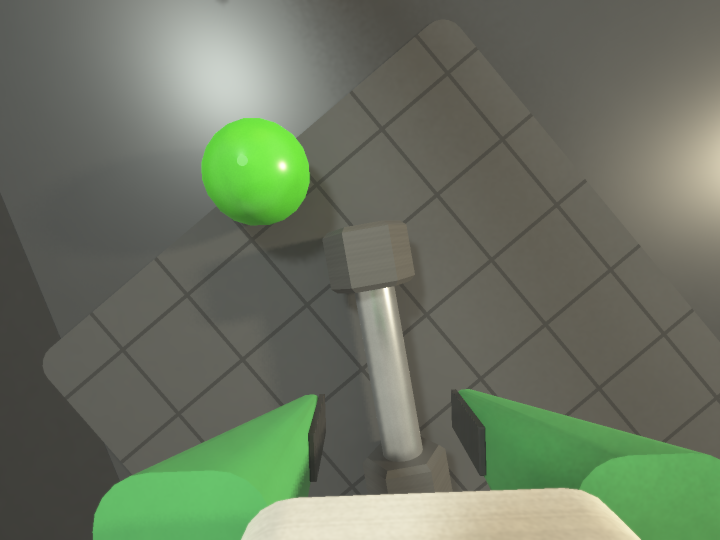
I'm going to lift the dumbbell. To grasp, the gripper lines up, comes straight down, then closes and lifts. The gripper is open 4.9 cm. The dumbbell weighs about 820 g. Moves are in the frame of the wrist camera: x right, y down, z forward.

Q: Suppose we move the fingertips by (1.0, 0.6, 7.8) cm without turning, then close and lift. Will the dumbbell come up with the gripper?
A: No.
